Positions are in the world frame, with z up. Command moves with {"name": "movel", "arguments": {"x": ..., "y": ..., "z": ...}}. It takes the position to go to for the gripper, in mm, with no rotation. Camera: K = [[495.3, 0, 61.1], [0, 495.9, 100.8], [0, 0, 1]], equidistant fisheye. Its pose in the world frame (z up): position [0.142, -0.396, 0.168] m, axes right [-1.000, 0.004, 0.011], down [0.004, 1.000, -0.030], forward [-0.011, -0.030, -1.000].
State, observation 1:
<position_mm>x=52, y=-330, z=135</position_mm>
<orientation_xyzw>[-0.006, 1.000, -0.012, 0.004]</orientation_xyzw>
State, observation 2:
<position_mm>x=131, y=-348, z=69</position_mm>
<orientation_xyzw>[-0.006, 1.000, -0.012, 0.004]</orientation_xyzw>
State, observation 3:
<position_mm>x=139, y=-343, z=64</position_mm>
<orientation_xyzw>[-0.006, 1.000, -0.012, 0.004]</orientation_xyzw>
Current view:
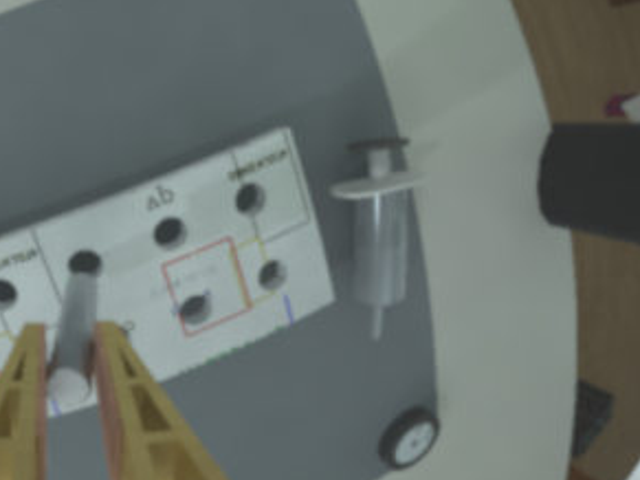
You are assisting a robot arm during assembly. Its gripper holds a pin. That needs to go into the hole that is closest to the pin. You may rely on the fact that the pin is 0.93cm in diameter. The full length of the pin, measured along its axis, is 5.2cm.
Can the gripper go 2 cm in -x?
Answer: {"name": "movel", "arguments": {"x": 119, "y": -343, "z": 64}}
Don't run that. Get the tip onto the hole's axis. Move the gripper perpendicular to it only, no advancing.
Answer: {"name": "movel", "arguments": {"x": 138, "y": -346, "z": 64}}
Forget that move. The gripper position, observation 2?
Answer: x=131, y=-348, z=69
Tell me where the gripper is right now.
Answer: x=139, y=-343, z=64
